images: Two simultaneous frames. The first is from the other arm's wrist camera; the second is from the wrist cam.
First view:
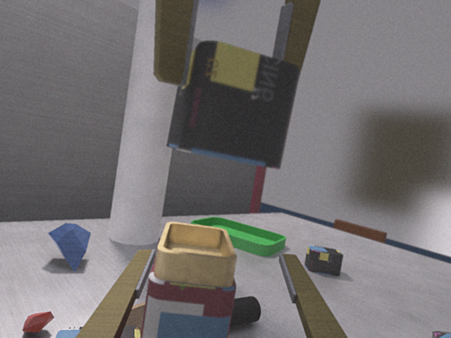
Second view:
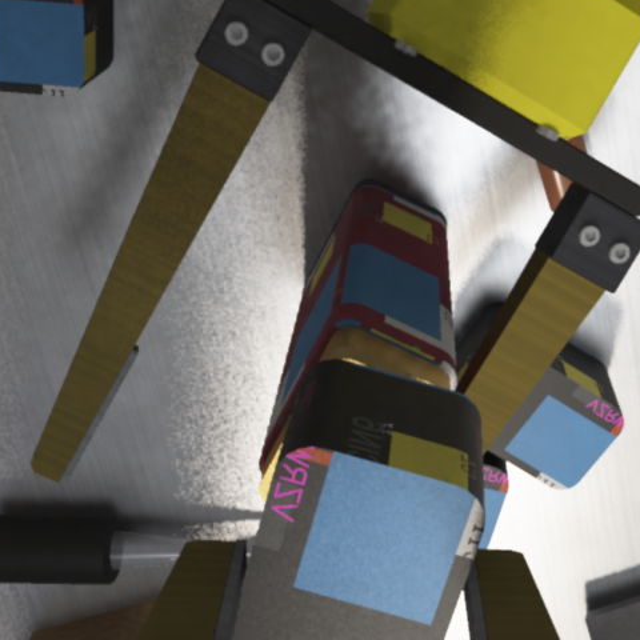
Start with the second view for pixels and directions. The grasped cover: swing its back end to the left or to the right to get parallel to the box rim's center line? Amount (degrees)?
2° right

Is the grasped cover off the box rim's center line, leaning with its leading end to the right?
Yes

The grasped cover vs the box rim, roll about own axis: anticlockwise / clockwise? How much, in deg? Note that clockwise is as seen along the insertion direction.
11° anticlockwise

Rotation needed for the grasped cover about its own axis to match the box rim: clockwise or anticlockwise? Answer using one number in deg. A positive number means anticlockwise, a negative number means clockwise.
-11

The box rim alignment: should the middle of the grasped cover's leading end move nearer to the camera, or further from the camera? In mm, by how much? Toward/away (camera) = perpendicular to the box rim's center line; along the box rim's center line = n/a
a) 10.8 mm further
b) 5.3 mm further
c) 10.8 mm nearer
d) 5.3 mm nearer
a

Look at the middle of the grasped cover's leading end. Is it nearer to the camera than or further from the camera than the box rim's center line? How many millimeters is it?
10.8 mm nearer

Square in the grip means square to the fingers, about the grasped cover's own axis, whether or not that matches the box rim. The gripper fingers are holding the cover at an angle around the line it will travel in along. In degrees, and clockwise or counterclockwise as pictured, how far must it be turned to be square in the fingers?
13 degrees, counterclockwise
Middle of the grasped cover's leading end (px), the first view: [216, 156]
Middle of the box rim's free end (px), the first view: [197, 237]
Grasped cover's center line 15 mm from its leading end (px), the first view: [225, 110]
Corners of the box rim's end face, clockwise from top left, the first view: [167, 220], [225, 228], [238, 261], [156, 251]
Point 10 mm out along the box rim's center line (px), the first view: [201, 210]
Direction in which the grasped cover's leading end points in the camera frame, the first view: [-0.19, 0.98, 0.05]
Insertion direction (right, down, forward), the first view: [-0.16, 0.99, 0.05]
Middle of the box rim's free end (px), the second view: [353, 448]
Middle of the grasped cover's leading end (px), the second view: [365, 488]
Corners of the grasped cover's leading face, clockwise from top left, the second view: [310, 349], [490, 400], [416, 615], [248, 569]
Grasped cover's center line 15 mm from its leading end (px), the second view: [357, 542]
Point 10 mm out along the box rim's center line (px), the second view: [350, 476]
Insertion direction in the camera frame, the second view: [0.04, -0.34, 0.94]
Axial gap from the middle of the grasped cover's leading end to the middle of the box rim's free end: 29.9 mm
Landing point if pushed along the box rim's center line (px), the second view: [372, 398]
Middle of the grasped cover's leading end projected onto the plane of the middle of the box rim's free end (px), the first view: [201, 248]

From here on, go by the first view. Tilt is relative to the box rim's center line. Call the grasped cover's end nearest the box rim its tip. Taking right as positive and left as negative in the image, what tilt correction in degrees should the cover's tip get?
2°
